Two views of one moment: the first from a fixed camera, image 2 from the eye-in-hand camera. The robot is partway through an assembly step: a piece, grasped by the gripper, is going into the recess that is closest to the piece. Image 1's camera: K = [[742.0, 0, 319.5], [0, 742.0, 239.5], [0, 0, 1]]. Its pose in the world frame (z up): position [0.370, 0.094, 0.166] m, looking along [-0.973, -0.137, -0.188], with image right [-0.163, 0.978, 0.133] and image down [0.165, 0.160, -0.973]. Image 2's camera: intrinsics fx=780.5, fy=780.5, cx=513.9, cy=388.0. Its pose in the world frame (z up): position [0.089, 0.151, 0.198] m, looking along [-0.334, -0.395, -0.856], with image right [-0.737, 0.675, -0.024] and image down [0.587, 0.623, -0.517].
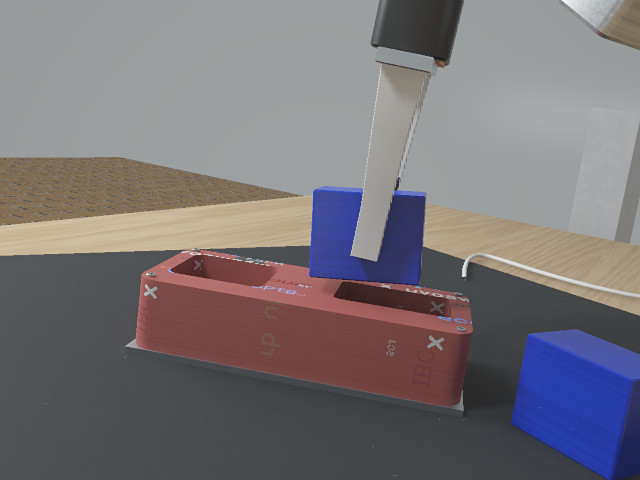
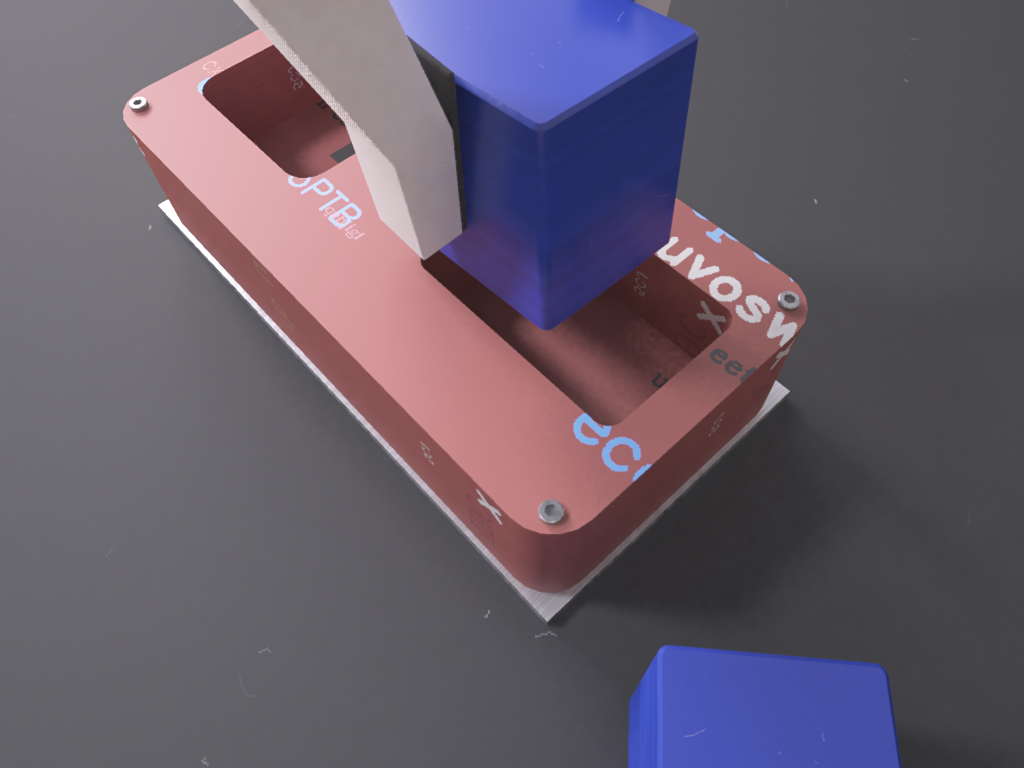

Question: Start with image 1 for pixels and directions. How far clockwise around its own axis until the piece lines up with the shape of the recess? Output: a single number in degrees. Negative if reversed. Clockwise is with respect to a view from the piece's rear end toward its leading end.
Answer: 0

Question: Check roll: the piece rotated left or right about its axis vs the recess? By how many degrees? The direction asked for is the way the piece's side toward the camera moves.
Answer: 0°

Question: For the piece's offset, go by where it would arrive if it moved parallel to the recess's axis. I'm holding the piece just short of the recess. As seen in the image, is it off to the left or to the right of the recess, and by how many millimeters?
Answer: To the left, 14.6 mm

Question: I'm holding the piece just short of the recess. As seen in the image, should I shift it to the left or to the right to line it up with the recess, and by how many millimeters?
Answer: To the right, 14.6 mm

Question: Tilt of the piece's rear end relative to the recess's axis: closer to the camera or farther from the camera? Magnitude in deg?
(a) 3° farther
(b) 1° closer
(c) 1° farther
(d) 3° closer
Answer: a

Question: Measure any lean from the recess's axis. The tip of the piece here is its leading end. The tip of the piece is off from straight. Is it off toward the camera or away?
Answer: toward

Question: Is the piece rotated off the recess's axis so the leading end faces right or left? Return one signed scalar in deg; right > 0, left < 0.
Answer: +5

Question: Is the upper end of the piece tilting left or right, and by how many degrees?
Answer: Left, 5 degrees
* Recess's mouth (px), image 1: (393,298)
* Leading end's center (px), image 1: (366,275)
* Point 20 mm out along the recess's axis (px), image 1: (400,258)
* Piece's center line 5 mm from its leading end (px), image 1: (367,265)
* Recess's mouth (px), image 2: (571,287)
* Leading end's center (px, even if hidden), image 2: (516,219)
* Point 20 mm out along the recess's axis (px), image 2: (576,217)
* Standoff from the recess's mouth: 9.2 mm
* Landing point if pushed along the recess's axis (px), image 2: (517,251)
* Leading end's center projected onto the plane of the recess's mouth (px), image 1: (363,293)

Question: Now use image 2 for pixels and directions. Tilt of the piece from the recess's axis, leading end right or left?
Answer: Right

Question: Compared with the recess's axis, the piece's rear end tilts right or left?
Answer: Left
